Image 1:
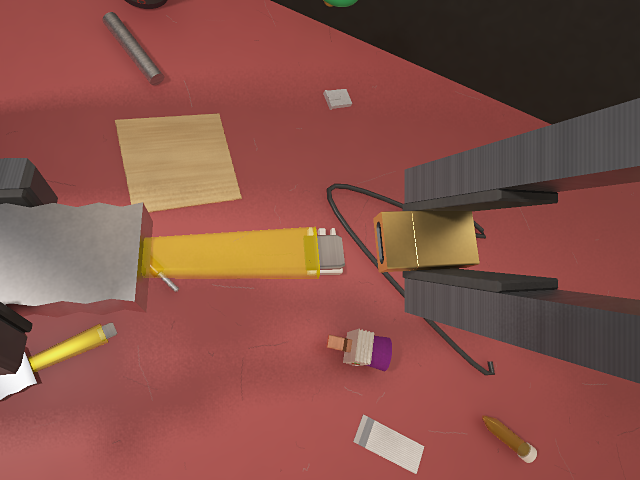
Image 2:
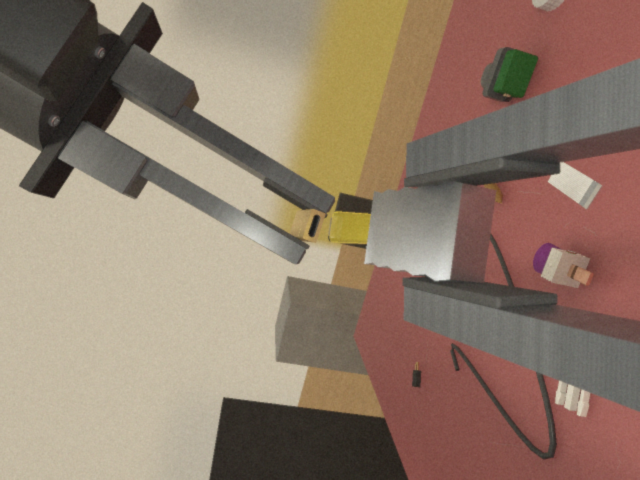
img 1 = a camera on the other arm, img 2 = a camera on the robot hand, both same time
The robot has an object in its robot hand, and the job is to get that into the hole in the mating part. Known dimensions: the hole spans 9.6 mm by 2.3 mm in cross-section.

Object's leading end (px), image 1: [342, 251]
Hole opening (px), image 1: [380, 242]
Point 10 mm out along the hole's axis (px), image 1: [340, 244]
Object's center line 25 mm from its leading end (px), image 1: [242, 254]
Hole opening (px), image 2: [314, 225]
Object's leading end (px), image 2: [331, 227]
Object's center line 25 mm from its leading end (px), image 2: [354, 228]
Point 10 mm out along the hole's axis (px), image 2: [321, 225]
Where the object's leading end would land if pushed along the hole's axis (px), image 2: [324, 226]
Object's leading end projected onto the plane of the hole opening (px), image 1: [374, 250]
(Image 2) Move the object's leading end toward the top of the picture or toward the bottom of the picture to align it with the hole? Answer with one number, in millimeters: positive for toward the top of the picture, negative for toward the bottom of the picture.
0
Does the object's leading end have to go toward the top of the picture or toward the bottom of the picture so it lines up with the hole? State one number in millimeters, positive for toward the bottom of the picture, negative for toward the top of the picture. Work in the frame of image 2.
0
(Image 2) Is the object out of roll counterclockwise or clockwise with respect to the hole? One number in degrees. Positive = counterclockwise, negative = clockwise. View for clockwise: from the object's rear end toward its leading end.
11
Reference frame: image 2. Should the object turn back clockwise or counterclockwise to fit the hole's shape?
clockwise
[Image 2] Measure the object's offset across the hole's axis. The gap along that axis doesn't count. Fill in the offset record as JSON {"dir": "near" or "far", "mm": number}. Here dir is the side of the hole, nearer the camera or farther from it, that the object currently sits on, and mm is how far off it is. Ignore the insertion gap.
{"dir": "far", "mm": 5}
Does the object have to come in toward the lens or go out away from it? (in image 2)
in
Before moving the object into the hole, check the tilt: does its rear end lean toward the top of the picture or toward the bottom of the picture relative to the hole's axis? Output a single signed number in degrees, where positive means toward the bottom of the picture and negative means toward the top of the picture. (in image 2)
1
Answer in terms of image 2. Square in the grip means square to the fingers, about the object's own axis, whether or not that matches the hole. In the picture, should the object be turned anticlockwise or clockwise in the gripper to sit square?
anticlockwise
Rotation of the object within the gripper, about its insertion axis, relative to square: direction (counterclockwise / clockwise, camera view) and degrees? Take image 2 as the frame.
clockwise, 7°
